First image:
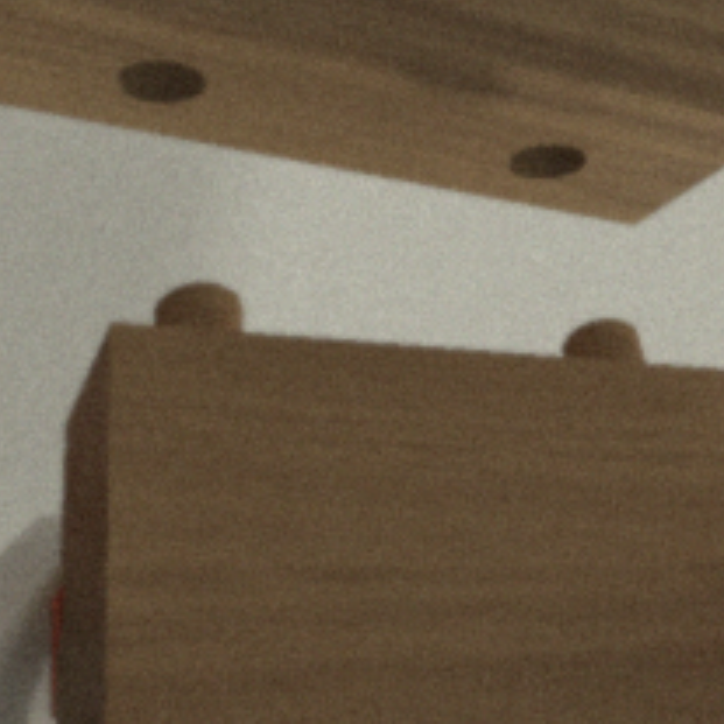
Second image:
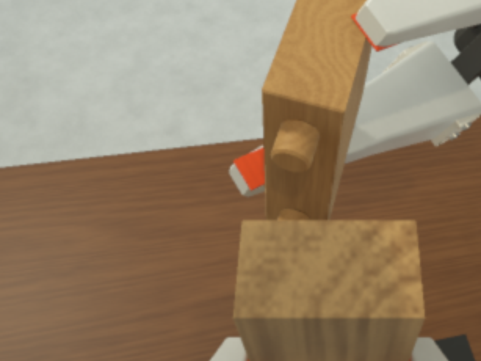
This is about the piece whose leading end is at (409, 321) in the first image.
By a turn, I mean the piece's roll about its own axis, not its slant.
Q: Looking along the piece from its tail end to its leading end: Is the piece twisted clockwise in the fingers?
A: Yes
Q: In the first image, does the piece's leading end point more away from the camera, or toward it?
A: Away
